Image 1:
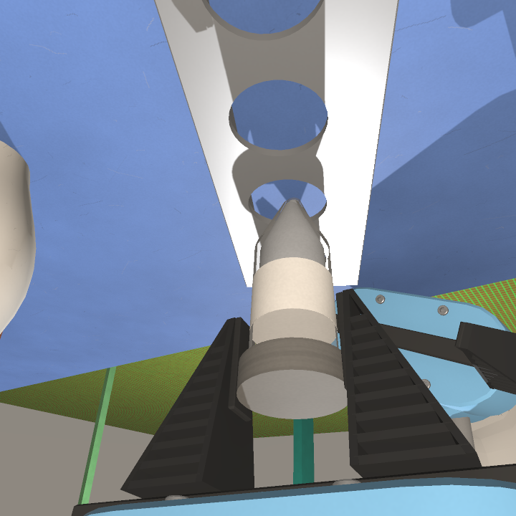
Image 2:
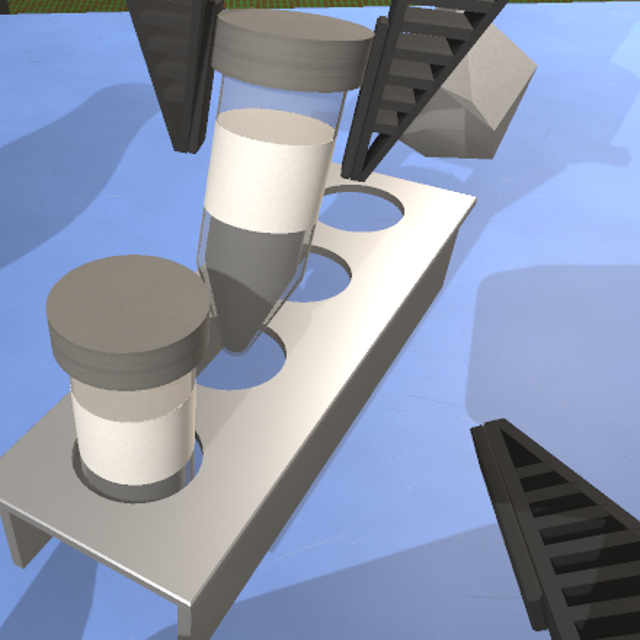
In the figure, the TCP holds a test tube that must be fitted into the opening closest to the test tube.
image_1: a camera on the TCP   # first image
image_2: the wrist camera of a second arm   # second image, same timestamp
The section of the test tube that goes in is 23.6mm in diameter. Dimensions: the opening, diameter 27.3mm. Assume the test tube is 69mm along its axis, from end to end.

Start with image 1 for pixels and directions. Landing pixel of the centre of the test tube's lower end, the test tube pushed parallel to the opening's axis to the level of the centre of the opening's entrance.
(291, 204)
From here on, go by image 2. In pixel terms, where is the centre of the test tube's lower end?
(234, 349)
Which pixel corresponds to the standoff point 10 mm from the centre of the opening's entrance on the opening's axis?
(229, 316)
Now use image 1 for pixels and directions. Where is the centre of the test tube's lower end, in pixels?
(291, 205)
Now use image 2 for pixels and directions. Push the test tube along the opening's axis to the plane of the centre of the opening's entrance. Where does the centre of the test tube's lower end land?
(234, 351)
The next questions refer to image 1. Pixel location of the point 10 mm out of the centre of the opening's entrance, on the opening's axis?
(287, 229)
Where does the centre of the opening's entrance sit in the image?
(287, 205)
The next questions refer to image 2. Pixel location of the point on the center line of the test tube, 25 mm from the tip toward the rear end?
(252, 250)
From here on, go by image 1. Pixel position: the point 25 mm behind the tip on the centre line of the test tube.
(292, 260)
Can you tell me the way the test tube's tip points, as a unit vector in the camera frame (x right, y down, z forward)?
[0.04, -0.75, 0.66]
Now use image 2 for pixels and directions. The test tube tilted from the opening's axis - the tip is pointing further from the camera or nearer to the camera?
nearer
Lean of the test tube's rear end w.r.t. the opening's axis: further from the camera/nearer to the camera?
further
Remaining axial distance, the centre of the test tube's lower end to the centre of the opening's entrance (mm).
0.7 mm
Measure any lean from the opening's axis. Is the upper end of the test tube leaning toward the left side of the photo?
No
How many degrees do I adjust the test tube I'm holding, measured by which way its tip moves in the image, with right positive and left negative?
6°
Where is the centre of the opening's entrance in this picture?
(227, 350)
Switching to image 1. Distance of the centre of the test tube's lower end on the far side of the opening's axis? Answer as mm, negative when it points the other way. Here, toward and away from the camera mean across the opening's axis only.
-0.6
